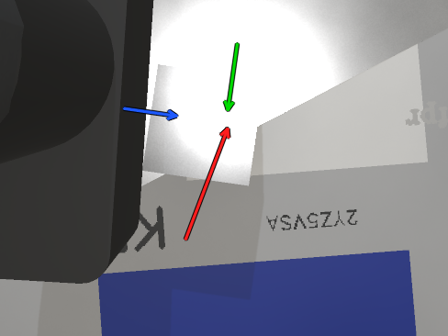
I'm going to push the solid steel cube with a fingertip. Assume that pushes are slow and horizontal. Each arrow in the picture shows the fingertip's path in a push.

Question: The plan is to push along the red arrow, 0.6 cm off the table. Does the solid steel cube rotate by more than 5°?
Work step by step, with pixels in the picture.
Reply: The push goes from [185, 238] to [227, 128].
In the picture, it goes mostly up.
The center of mass is at [207, 121].
The push's line passes right of the center of mass.
Pushing up, right of the center of mass, turns it counterclockwise.
Answer: Yes
